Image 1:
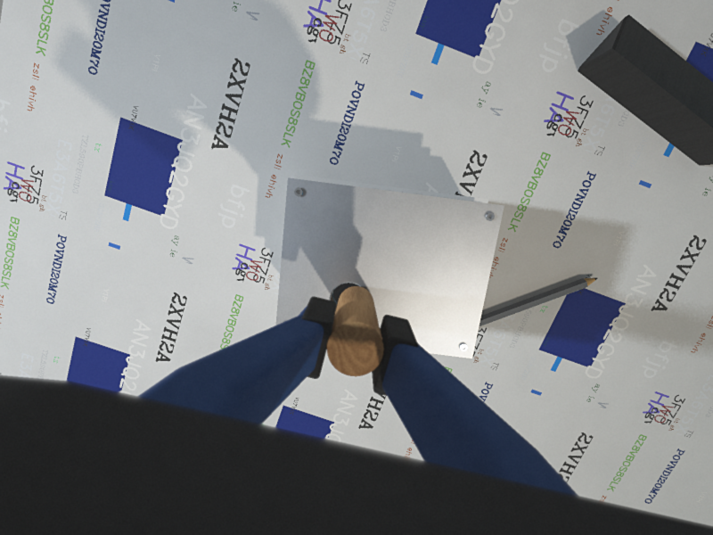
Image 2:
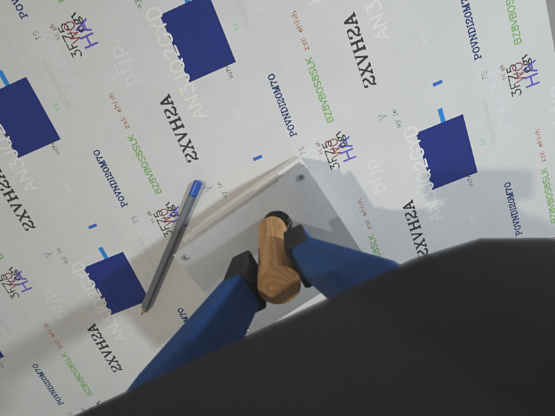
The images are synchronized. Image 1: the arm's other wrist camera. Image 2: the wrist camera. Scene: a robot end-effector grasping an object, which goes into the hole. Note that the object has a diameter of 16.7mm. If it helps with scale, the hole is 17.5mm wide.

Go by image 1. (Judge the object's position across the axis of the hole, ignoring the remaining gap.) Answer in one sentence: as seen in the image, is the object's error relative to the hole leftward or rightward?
Its error is rightward.
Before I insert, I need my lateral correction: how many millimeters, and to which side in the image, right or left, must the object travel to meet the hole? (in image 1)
3.5 mm, left
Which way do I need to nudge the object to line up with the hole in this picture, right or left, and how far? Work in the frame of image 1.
Left, 3.5 mm
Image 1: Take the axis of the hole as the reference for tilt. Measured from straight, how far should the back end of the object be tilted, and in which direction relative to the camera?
5°, away from the camera
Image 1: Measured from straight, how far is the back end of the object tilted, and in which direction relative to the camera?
5°, toward the camera
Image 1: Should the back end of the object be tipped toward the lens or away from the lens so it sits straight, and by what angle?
Away from the lens, 5°
